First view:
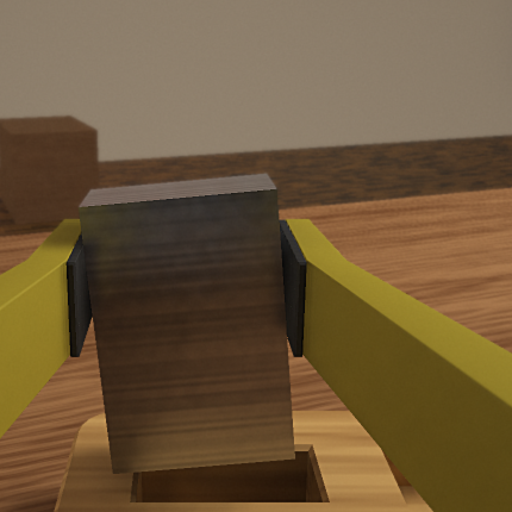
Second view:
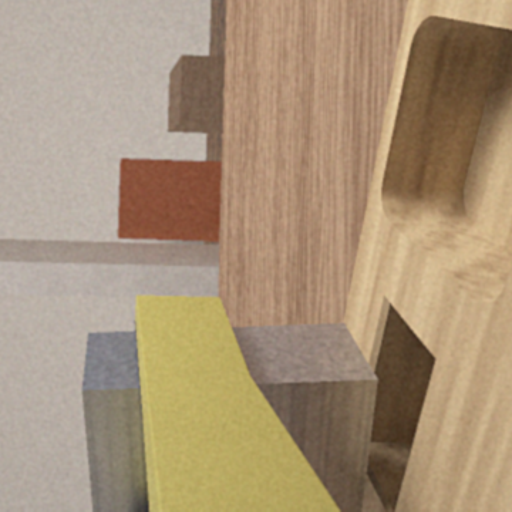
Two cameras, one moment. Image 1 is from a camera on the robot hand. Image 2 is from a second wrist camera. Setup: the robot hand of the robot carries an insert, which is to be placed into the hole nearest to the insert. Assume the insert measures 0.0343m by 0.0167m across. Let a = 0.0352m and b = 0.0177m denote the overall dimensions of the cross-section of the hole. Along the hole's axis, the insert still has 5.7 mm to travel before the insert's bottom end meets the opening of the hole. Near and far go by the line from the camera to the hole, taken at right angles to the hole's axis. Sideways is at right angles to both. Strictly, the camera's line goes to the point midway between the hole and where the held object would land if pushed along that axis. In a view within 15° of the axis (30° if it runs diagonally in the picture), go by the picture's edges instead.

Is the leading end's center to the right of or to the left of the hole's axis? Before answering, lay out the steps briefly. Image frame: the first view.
Leading end at (202, 443), hole at (227, 471)
Gap along the axis ≈ 5.7 mm
Pushed straight in, it lands at (202, 468)
Its miss has a component of 24.3 px to the left
Scale that way ≈ 5.01 px/mm
Offset = 24.3 / 5.01 = 4.9 mm
Answer: Left

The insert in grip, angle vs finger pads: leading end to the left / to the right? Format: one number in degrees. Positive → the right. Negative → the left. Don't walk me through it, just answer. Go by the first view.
5

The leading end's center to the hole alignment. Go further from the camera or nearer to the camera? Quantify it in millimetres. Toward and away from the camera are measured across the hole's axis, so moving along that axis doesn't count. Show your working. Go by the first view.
The first view: leading end at (202, 443), hole at (227, 471)
The second view: leading end at (352, 421), hole at (387, 406)
Let g be the gap along the axis, d the offset away from the first view's camera, and s the offset to the right in the first view
s ≈ -4.8 mm
In the first view it looks 5.1 mm out along the axis: 0.83 g + 0.56 d + 0.01 s = 5.1
In the second view it looks 3.0 mm across the axis (down is positive): -0.69 d - 0.72 s = 3.0
Solving: g = 5.8 mm, d = 0.7 mm
Answer: 0.7 mm nearer

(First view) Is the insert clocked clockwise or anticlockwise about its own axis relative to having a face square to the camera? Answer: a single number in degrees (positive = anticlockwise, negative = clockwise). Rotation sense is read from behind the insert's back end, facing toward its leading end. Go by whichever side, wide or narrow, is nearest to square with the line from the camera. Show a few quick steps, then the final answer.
Across its leading end, its midline runs from (117, 450) to (289, 436)
Square to the camera, that would run from (116, 451) to (288, 434)
So it's rolled about 2° clockwise
Answer: -2

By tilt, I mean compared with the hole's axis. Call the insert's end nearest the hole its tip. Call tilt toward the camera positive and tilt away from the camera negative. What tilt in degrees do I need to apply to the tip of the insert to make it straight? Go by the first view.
-2°

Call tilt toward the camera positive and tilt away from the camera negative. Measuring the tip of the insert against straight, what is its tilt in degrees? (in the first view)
+2°
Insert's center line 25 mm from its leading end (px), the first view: (191, 325)
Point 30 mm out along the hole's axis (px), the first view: (229, 331)
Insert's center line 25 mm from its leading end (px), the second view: (224, 426)
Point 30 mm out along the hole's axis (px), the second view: (233, 403)
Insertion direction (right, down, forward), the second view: [1.00, 0.03, 0.05]
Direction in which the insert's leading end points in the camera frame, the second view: [1.00, -0.04, -0.02]
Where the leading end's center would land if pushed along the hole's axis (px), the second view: (380, 422)

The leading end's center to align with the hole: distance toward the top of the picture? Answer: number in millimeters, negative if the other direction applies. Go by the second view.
2.9

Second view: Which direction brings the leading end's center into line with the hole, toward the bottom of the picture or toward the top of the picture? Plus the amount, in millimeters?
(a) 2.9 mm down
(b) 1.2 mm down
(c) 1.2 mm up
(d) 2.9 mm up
d

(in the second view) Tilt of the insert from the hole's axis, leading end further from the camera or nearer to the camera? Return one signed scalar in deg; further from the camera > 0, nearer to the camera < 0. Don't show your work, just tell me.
-5
